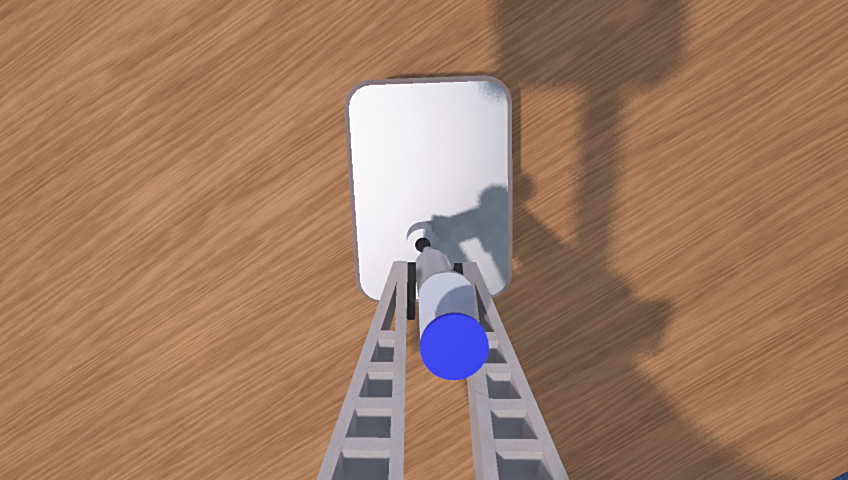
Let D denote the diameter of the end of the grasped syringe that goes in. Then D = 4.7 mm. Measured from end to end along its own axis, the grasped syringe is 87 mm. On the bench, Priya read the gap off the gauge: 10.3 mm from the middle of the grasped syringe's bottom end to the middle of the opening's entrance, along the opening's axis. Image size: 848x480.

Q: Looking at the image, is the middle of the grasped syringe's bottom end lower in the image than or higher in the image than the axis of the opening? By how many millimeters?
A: 0.0 mm

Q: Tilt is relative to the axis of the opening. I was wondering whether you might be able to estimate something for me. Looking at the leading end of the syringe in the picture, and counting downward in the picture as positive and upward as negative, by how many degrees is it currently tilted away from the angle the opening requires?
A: +3°

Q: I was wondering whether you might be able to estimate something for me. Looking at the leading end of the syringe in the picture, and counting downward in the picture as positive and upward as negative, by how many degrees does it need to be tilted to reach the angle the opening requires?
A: -3°

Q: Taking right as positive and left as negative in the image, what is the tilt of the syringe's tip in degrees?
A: -2°

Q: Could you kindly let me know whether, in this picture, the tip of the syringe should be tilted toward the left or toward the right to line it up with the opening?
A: The tip should be tilted toward the right.
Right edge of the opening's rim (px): (430, 244)
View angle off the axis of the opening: 14°
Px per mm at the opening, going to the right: 2.9
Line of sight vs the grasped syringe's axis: 12°
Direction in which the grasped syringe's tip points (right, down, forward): [-0.05, -0.18, 0.98]
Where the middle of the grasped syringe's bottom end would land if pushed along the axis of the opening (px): (427, 244)
